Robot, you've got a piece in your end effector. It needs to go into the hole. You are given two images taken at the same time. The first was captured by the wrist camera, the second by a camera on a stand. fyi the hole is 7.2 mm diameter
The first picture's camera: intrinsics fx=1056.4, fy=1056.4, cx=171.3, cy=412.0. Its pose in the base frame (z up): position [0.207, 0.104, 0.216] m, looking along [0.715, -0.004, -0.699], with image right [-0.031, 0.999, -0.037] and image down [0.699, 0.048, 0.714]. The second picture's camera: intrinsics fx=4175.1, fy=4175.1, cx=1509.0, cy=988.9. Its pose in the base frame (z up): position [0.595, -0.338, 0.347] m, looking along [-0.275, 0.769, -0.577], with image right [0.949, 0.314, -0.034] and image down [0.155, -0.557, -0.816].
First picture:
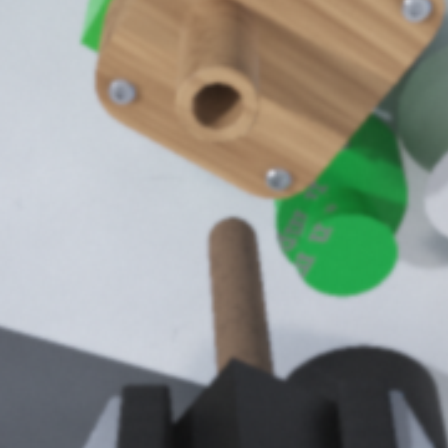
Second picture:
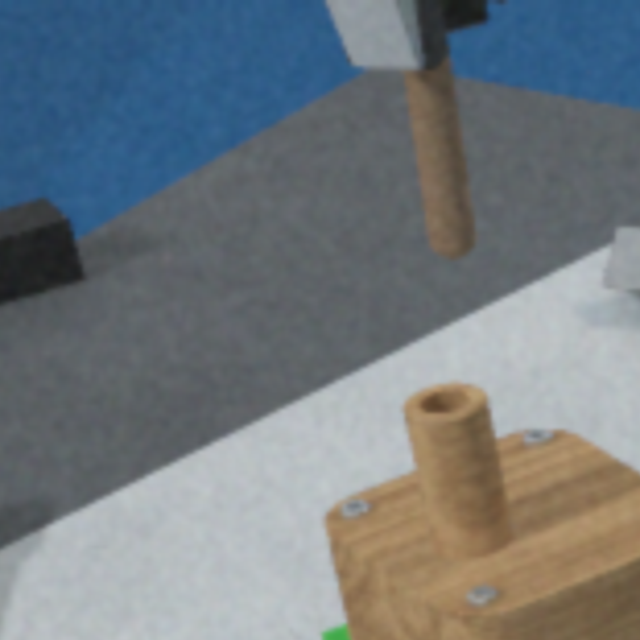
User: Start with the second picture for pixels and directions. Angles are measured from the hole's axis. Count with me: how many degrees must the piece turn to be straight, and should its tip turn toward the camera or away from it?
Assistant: 2 degrees, away from the camera.
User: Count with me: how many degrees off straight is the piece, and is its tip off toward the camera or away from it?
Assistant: 2 degrees, toward the camera.
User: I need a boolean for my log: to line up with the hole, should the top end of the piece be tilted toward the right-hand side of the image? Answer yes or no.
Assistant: no
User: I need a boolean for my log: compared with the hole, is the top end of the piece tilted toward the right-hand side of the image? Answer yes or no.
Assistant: yes
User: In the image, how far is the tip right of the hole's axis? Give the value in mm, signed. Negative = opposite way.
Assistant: 5.1
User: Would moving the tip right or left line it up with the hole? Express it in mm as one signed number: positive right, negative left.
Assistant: -5.1
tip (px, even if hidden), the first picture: [231, 227]
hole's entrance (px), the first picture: [217, 107]
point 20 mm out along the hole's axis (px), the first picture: [216, 188]
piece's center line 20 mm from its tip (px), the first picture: [241, 332]
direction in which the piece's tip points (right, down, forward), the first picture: [-0.02, -0.72, 0.69]
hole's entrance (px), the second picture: [445, 400]
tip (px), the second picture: [455, 257]
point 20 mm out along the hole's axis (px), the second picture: [418, 269]
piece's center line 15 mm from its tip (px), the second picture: [440, 152]
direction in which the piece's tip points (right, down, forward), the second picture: [0.00, 0.85, 0.53]
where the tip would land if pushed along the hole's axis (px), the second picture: [482, 397]
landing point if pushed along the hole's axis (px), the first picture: [230, 138]
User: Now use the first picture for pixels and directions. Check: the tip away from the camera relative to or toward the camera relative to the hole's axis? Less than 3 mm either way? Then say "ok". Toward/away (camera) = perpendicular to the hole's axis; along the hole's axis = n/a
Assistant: away
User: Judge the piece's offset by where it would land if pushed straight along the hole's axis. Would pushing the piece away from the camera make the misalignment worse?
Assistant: Yes
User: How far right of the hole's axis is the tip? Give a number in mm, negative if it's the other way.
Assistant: 1.9
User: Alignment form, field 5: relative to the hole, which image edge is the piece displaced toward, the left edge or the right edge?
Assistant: Right edge
